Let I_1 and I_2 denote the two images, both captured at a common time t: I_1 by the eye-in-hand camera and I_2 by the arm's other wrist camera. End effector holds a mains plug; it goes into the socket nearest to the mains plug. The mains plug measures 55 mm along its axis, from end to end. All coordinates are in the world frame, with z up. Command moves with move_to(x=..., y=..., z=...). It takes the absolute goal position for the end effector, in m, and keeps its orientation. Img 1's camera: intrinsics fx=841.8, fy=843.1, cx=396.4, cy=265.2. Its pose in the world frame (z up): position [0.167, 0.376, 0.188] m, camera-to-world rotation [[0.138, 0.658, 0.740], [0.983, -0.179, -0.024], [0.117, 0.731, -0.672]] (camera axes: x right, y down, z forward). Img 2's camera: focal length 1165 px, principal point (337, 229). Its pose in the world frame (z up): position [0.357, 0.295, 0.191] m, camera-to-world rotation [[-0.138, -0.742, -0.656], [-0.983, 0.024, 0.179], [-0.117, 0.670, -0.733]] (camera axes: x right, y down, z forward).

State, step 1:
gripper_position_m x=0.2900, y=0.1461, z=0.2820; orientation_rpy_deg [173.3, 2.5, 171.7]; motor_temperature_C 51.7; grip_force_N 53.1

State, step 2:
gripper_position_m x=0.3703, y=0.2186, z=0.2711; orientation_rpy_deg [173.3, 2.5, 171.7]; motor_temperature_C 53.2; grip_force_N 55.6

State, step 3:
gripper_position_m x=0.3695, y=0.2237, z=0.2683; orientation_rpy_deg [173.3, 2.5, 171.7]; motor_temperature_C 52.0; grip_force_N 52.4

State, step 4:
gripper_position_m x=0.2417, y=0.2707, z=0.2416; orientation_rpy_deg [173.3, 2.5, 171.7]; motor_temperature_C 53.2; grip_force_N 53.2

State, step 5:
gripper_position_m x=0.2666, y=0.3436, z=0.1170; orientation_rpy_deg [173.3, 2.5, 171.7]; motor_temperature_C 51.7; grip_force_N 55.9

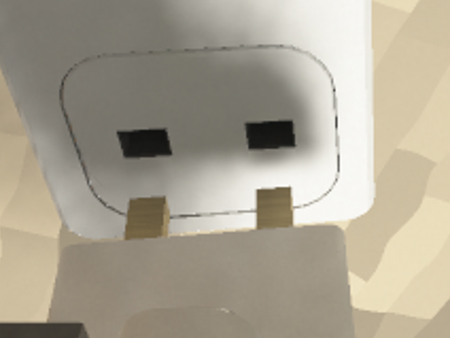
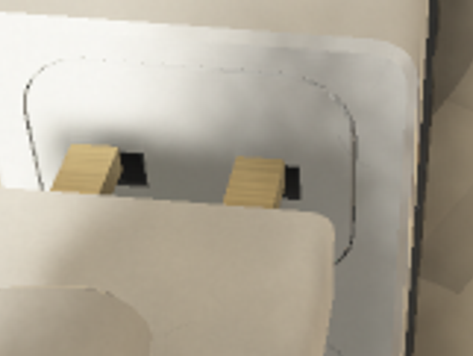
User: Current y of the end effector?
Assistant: 0.3436
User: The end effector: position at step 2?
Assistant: x=0.3703, y=0.2186, z=0.2711
